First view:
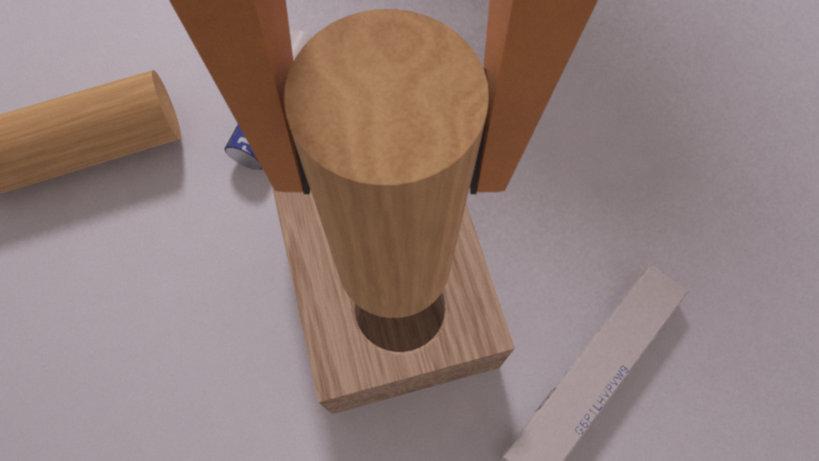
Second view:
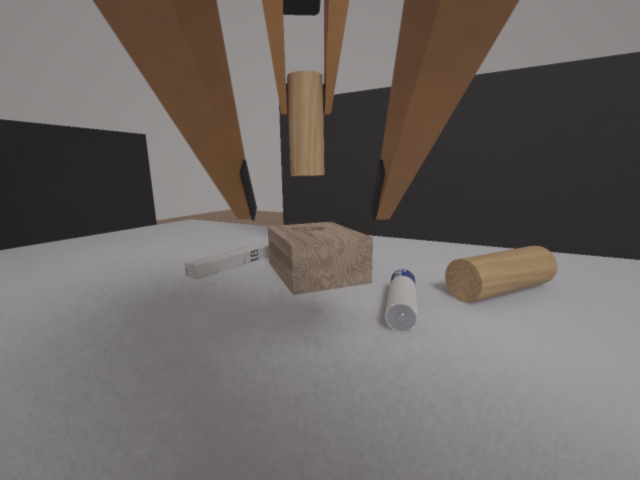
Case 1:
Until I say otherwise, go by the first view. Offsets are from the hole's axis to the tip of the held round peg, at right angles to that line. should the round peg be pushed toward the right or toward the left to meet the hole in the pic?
toward the right
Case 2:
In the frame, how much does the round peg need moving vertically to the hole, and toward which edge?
1 mm, toward the top edge
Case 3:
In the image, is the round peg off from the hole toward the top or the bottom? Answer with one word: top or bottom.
bottom
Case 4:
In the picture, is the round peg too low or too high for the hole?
It's too low in the picture.
